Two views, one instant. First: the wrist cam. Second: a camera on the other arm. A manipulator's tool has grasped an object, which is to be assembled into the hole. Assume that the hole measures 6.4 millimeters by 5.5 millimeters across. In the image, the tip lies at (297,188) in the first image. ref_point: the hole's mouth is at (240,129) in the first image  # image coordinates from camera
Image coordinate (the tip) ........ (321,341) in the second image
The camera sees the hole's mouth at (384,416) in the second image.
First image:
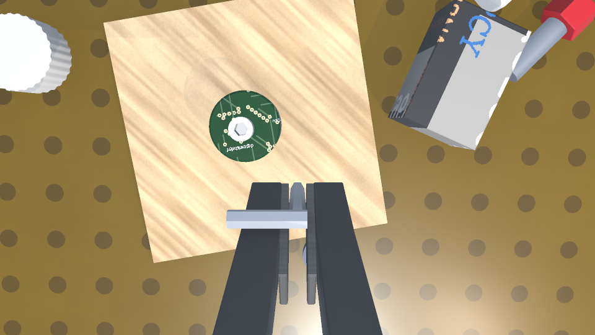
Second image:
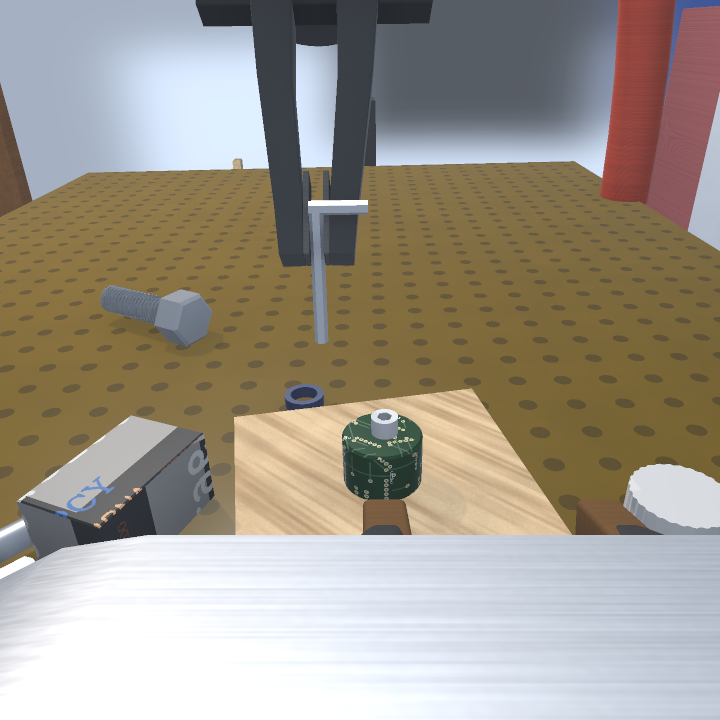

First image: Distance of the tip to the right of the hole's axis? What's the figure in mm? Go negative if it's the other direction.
26
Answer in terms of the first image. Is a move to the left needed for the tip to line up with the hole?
Yes
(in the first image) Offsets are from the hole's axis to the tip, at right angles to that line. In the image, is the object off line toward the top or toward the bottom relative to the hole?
Toward the bottom
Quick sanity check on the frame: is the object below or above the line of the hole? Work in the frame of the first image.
Below
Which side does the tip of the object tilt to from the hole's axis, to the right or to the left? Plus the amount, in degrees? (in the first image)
Right, 1°
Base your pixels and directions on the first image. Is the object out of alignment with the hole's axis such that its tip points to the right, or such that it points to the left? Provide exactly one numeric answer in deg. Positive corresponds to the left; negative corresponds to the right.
-1
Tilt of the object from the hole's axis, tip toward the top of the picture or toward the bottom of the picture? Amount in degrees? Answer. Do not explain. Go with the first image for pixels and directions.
0°
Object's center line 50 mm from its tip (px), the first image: (297,212)
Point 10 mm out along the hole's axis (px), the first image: (238,129)
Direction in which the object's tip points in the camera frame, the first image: [0.00, -0.11, 0.99]
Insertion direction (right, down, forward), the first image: [-0.01, -0.11, 0.99]
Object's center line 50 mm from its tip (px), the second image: (316,230)
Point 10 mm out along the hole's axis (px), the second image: (384,396)
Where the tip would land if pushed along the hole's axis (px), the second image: (324,389)
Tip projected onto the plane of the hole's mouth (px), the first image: (296,180)
